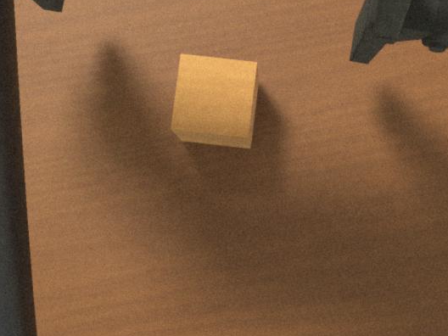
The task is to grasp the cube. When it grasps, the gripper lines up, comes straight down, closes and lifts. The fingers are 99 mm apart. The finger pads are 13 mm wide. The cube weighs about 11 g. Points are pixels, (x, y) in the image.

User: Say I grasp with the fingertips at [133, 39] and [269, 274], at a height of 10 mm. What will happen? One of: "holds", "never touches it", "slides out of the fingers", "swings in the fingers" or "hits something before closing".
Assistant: slides out of the fingers
